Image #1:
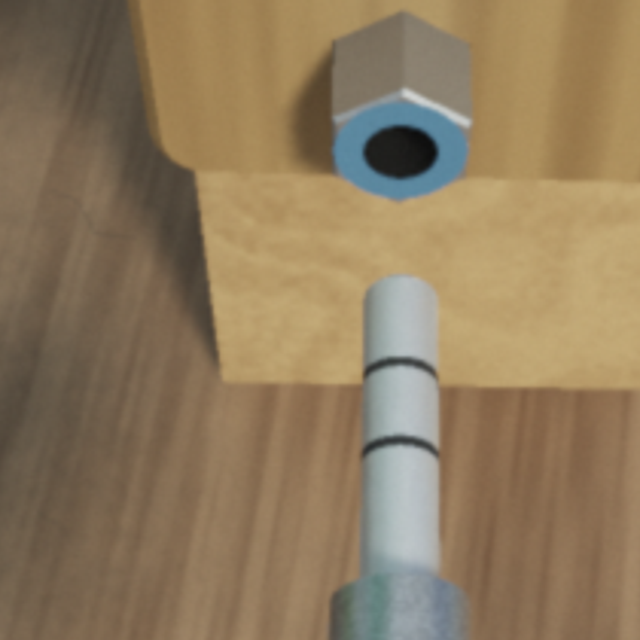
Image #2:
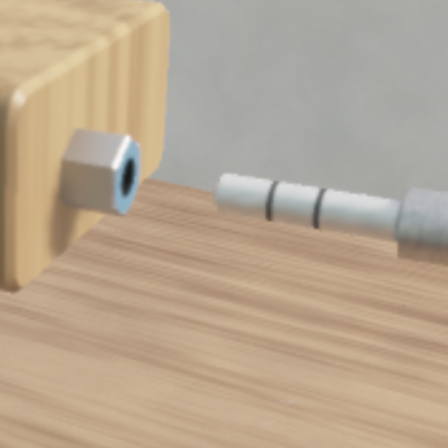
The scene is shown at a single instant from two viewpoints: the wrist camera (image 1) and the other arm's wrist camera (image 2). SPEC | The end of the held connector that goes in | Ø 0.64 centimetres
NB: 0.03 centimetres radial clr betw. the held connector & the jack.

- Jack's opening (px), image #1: [400, 152]
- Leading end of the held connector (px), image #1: [400, 290]
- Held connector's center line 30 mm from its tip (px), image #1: [399, 605]
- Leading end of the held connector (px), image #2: [216, 192]
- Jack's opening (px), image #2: [127, 177]
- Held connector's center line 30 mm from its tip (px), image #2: [405, 223]
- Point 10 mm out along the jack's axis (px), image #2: [185, 186]
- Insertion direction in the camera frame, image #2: [-0.92, -0.17, 0.36]
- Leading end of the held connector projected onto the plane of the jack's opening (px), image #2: [127, 177]
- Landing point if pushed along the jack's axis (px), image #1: [399, 152]
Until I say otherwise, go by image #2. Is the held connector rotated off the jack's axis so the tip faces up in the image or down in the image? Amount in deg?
Up, 0.1°
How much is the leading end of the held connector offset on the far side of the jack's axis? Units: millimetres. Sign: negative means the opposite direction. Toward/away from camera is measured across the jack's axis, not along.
-0.1
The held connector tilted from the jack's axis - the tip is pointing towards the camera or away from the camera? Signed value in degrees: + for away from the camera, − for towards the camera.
0.4
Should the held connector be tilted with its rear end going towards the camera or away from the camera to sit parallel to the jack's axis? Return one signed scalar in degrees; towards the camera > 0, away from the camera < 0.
-0.4
